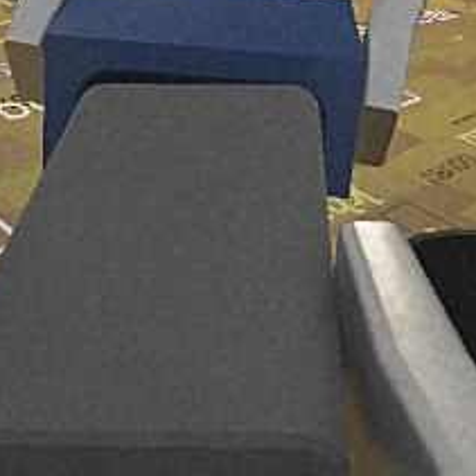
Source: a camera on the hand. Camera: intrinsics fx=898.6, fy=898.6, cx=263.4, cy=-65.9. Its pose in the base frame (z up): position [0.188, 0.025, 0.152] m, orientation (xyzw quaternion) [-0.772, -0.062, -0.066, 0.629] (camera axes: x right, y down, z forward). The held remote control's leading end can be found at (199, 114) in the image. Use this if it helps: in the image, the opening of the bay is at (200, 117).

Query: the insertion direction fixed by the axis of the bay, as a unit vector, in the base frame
[0.00, 1.00, 0.05]
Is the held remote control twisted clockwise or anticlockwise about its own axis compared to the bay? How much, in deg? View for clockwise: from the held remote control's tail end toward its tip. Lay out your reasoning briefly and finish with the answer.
Across its tip, its midline runs from (84, 114) to (314, 115)
Matched to the bay, that would run from (84, 105) to (313, 124)
So it's rolled about 5° anticlockwise
Answer: 5° anticlockwise
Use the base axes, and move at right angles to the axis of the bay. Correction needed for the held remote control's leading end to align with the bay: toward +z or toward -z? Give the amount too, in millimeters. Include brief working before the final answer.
Move to the right ≈ 0.4 mm, along [1.00, 0.00, -0.02]
Move away from the viewer ≈ 3.8 mm, along [-0.02, 0.05, -1.00]
z: 0.4 × -0.02 + 3.8 × -1.0 = -3.8 mm
Answer: 3.8 mm -z
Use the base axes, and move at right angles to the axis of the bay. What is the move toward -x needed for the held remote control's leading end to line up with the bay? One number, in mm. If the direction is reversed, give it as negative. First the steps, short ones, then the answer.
Move to the right ≈ 0.4 mm, along [1.00, 0.00, -0.02]
Move away from the viewer ≈ 3.8 mm, along [-0.02, 0.05, -1.00]
x: 0.4 × 1.0 + 3.8 × -0.02 = 0.3 mm
Answer: -0.3
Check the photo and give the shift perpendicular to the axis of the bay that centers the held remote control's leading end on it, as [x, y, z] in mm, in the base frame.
[0.3, 0.2, -3.8]
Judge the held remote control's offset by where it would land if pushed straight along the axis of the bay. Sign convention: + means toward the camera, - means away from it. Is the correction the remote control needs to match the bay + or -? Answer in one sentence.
The correction is -.
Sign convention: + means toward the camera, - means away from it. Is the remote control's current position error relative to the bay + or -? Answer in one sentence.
The error is +.
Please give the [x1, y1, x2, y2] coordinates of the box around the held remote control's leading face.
[84, 86, 314, 142]
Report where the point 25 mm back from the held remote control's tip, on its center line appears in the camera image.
(184, 184)
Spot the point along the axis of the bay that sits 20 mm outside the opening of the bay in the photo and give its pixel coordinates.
(190, 169)
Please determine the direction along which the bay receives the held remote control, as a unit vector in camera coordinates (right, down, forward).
[0.02, -0.25, 0.97]
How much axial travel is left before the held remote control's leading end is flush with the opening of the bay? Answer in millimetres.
6.3 mm
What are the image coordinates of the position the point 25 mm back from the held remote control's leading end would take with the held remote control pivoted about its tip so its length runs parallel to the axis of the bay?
(184, 184)
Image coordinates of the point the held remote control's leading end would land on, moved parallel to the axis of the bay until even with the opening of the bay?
(202, 100)
